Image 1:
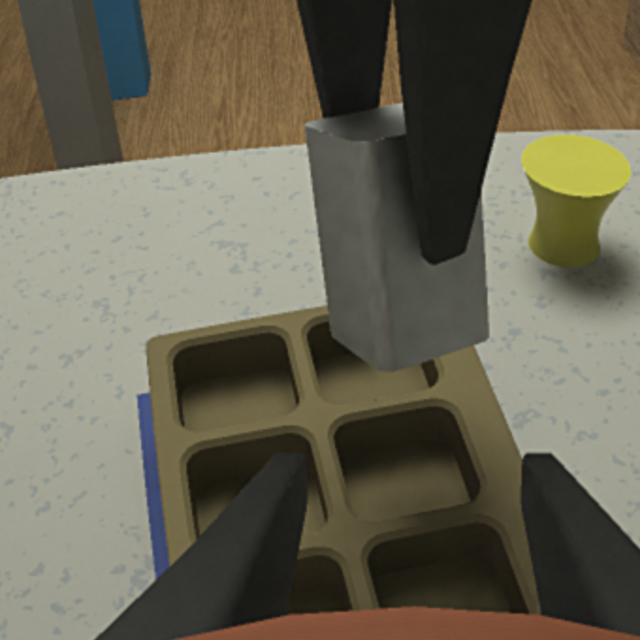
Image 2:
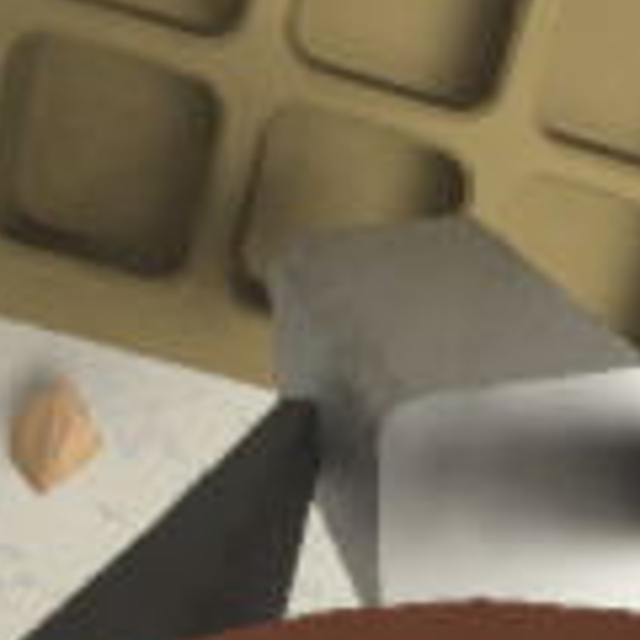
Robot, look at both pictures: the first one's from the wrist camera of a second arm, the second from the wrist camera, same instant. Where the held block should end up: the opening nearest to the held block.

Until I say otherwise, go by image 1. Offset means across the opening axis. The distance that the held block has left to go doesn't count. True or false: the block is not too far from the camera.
False

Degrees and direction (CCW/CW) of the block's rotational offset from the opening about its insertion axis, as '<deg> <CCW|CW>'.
16.3 CCW

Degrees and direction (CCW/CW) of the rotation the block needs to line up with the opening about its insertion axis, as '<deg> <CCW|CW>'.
16.3 CW

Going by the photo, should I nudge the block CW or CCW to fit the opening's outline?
Nudge it 16.3° CW.

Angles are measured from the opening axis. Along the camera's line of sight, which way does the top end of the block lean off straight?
Away from the camera

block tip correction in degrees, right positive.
-5.7
